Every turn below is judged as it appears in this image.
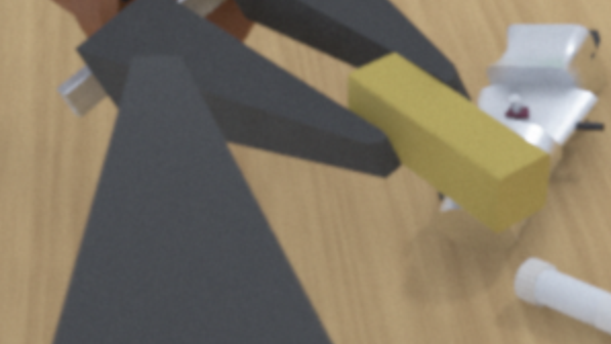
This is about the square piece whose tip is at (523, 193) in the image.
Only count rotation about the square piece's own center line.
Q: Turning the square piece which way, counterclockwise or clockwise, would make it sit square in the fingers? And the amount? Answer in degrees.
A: counterclockwise, 21 deg
